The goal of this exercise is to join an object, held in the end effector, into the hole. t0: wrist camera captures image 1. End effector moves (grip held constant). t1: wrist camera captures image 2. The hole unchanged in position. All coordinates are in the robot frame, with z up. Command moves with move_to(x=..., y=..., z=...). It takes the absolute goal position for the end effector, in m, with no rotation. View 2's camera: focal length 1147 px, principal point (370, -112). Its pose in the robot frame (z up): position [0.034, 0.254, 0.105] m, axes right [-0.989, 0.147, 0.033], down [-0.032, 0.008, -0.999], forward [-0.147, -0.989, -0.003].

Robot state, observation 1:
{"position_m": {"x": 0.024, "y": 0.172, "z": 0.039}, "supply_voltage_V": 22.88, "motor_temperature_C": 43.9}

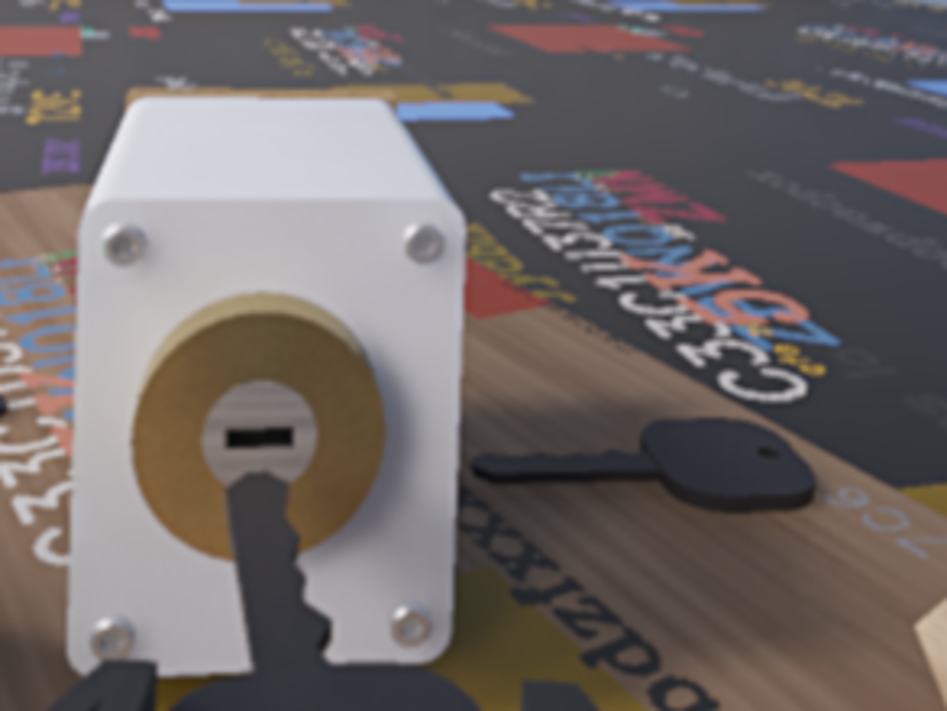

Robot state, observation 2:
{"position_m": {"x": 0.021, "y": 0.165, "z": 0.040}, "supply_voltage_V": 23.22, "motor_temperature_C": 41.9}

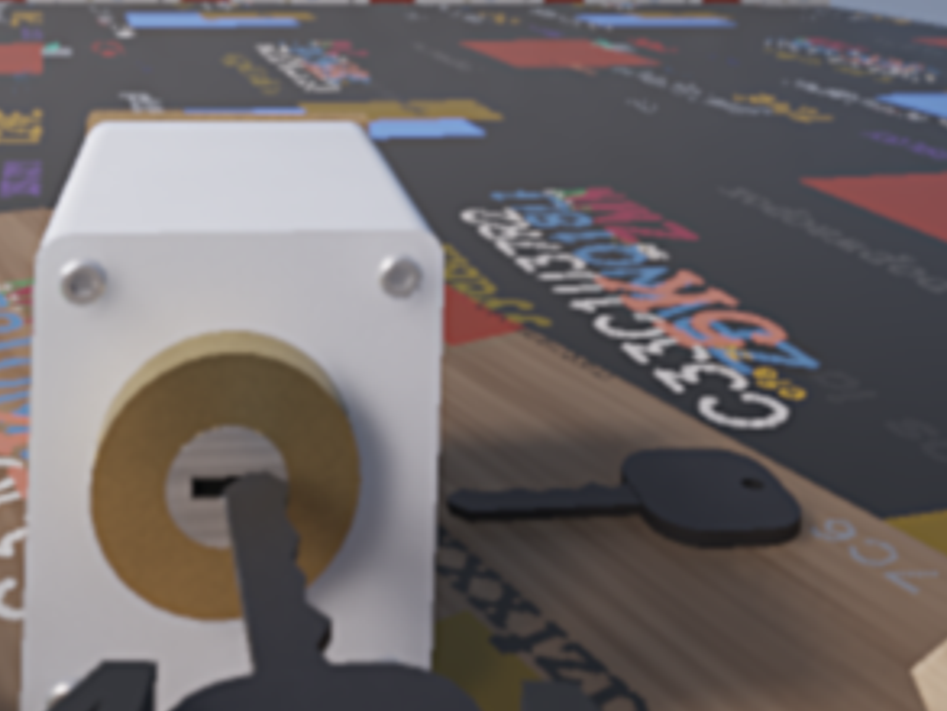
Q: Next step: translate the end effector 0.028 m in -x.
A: move_to(x=-0.007, y=0.165, z=0.040)

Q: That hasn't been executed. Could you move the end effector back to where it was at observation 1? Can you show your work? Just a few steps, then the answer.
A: Now at {"x": 0.021, "y": 0.165, "z": 0.040}
Move by {"x": 0.003, "y": 0.007, "z": -0.001}
x: 0.021 + 0.003 = 0.024
y: 0.165 + 0.007 = 0.172
z: 0.040 - 0.001 = 0.039
Answer: move_to(x=0.024, y=0.172, z=0.039)
